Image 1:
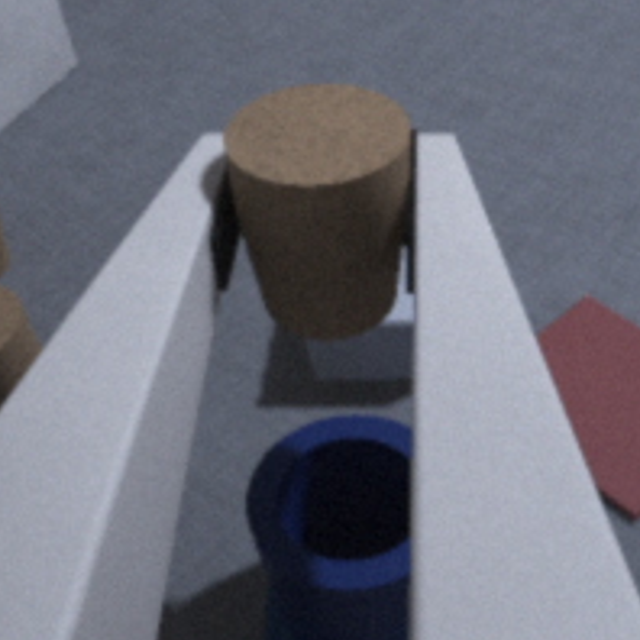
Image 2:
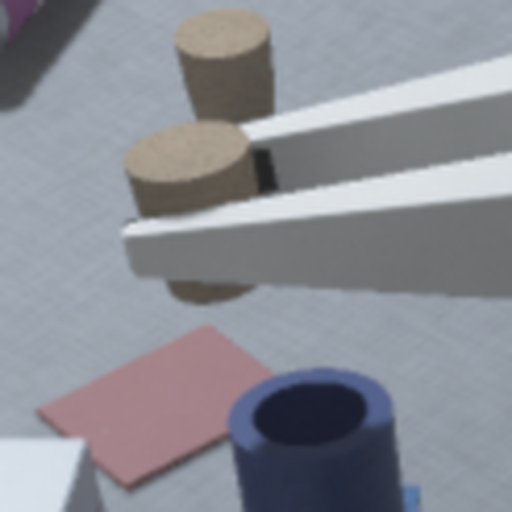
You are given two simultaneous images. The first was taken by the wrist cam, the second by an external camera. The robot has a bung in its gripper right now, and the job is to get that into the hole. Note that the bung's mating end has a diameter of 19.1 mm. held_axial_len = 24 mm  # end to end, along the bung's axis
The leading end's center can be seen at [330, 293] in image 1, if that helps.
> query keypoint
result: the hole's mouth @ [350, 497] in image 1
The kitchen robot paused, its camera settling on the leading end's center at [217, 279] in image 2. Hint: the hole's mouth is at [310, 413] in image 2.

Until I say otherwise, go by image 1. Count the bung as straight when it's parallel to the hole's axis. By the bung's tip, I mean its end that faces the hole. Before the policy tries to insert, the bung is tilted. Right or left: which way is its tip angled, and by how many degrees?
Left, 2 degrees
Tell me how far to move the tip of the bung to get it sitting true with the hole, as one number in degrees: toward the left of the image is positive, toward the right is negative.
-2°
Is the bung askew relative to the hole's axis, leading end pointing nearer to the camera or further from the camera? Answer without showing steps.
Nearer
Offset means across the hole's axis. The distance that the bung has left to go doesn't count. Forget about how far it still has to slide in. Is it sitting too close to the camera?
No
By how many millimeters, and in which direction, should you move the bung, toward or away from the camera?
12 mm toward the camera
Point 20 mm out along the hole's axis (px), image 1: [334, 408]
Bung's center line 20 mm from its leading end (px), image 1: [318, 157]
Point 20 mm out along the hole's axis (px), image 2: [295, 313]
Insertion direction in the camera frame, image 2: [0.05, 0.77, 0.63]
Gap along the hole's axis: 27 mm
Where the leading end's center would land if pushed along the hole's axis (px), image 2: [240, 417]
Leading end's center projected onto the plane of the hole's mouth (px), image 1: [350, 426]
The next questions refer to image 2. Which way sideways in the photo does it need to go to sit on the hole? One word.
right
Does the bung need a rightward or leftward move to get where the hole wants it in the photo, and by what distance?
Rightward, 12 mm
